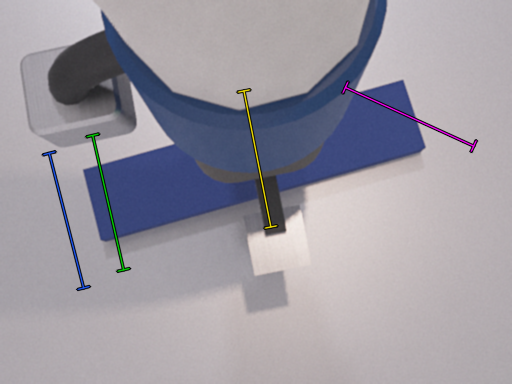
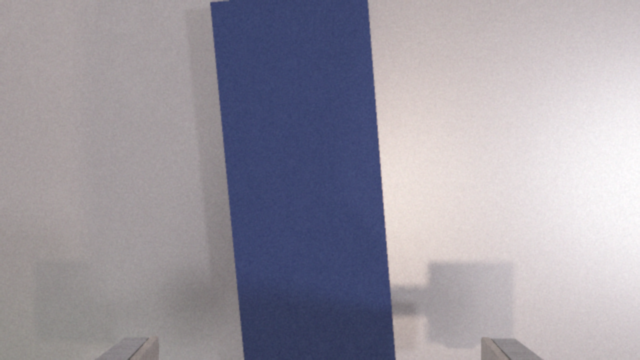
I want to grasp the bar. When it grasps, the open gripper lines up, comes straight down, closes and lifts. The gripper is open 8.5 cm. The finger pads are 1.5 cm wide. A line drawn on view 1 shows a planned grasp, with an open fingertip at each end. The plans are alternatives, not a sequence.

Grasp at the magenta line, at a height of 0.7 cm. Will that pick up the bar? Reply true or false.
false

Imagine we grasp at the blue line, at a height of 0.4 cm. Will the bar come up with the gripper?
No
